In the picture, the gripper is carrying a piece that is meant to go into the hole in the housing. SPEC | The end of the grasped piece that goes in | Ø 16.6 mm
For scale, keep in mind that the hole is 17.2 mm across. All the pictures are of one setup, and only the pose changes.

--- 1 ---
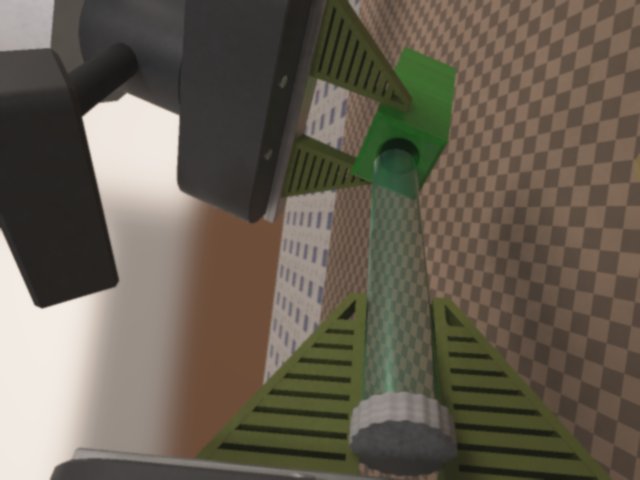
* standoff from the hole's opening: 13.9 mm

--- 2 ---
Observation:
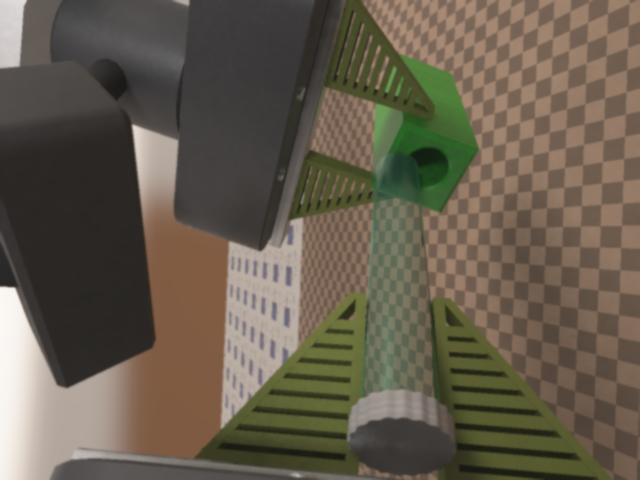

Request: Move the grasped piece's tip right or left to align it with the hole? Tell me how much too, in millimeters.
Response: right, 11.4 mm
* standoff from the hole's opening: 0.5 mm

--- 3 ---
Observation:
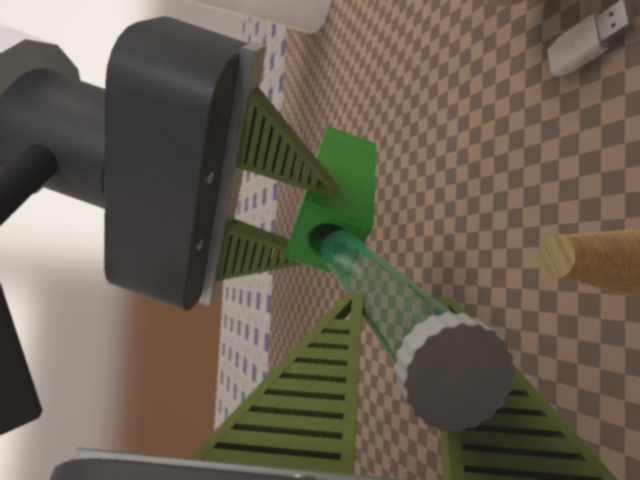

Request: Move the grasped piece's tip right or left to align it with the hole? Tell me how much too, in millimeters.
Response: left, 5.5 mm
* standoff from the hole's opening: 5.9 mm
